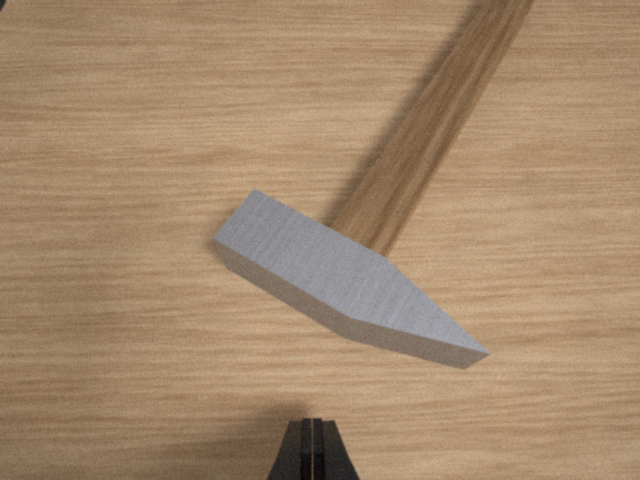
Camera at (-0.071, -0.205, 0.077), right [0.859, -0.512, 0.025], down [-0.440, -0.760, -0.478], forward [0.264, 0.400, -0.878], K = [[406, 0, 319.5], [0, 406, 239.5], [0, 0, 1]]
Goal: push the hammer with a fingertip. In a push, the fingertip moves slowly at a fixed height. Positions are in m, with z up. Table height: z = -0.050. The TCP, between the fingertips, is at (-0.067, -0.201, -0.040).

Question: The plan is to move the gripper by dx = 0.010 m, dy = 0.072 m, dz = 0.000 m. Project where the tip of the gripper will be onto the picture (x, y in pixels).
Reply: (230, 217)

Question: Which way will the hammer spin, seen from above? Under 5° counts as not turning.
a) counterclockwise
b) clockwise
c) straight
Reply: b

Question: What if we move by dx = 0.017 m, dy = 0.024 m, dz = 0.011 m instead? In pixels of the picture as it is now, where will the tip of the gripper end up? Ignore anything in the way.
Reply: (322, 314)
